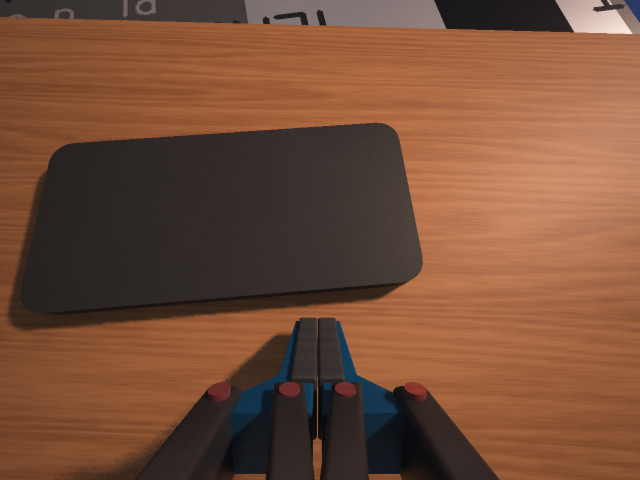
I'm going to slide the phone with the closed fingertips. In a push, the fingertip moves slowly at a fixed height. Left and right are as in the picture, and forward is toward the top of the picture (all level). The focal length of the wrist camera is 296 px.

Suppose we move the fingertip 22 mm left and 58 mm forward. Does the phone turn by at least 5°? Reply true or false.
true

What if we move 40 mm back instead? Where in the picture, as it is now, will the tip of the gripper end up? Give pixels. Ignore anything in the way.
[317, 468]
